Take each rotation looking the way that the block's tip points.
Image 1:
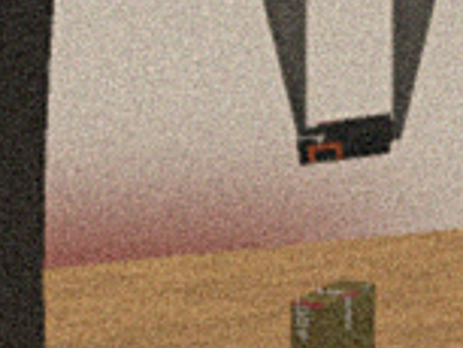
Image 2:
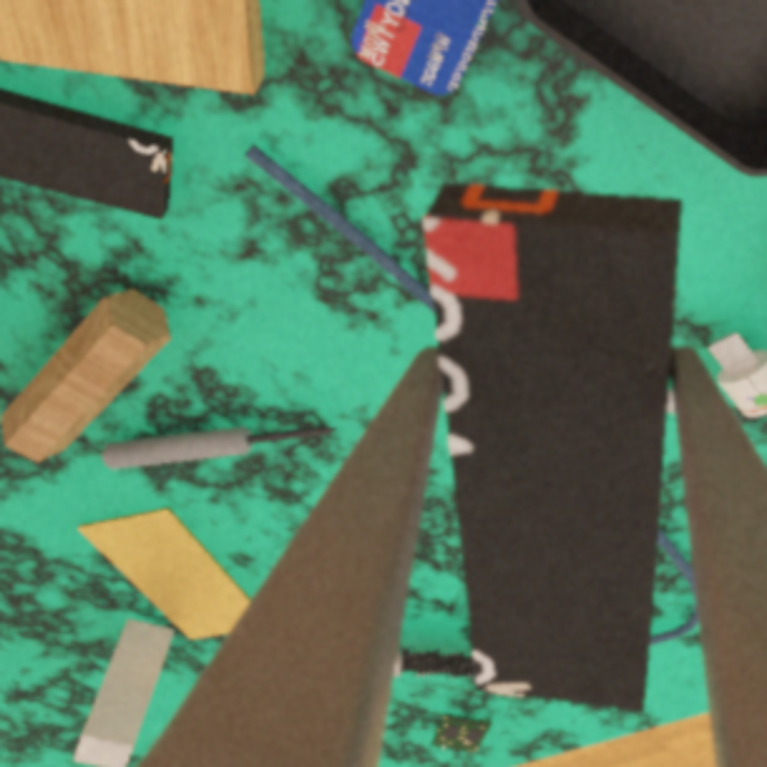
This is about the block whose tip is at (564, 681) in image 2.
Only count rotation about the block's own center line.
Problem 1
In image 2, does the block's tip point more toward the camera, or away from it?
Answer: away

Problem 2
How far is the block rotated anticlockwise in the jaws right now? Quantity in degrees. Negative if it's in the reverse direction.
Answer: -8

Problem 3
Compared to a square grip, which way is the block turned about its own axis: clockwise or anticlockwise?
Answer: clockwise
